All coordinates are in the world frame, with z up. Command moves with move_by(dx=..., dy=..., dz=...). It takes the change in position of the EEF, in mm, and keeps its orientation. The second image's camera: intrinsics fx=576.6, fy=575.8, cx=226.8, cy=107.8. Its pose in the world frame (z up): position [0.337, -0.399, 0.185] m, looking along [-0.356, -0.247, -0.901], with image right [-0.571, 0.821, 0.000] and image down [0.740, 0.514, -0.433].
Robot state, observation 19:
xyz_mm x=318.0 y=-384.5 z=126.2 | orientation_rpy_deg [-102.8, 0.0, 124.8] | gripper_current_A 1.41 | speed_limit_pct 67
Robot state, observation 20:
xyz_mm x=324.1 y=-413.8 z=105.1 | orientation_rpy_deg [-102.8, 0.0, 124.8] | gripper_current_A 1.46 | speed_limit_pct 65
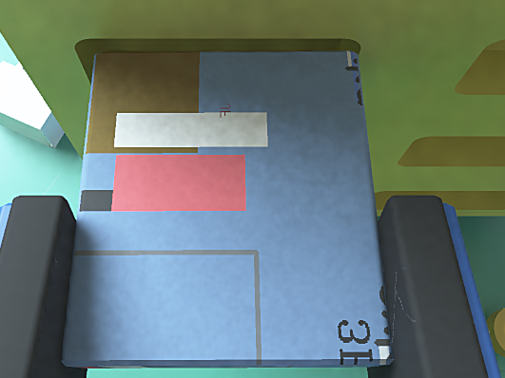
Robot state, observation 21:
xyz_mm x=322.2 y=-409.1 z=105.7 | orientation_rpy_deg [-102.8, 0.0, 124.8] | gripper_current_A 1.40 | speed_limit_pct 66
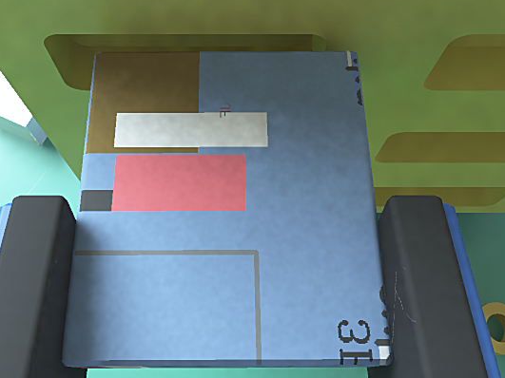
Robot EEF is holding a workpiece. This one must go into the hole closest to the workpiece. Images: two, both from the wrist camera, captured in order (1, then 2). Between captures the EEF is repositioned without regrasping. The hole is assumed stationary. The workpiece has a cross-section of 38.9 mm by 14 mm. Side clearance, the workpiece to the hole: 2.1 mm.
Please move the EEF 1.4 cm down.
move_by(dx=0.0, dy=0.0, dz=-14.0)
